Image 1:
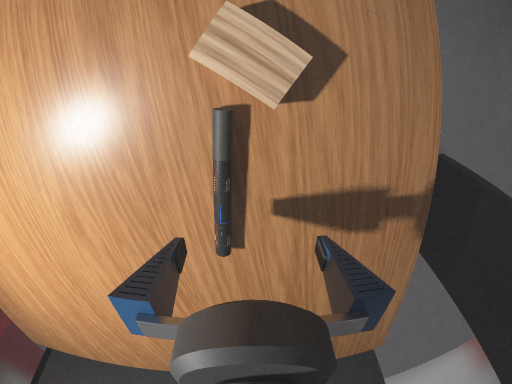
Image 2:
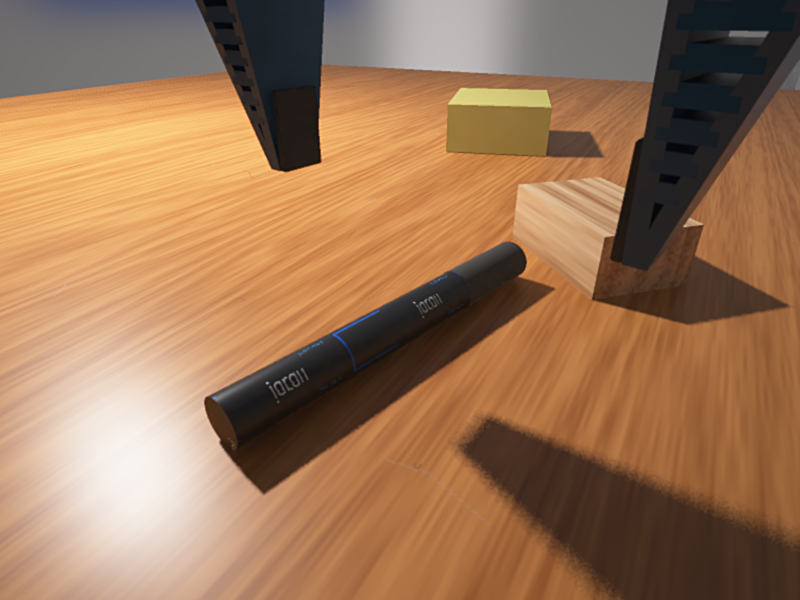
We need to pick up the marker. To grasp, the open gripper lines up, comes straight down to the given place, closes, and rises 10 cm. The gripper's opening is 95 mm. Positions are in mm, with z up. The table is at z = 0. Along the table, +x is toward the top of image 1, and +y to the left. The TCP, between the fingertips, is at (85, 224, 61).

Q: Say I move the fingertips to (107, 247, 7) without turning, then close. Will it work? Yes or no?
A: Yes

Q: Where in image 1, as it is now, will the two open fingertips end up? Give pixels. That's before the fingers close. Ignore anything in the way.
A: (170, 185) and (278, 183)

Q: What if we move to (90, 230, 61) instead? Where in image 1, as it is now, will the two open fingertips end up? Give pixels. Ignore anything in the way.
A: (176, 239) and (308, 238)

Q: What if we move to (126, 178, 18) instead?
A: (247, 168) and (360, 169)

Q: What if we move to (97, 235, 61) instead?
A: (167, 231) and (302, 230)

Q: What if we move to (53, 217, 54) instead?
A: (201, 268) and (315, 266)

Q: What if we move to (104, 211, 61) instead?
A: (199, 223) and (336, 220)

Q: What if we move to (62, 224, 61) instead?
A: (190, 266) and (311, 265)

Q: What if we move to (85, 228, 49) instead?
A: (183, 234) and (306, 233)
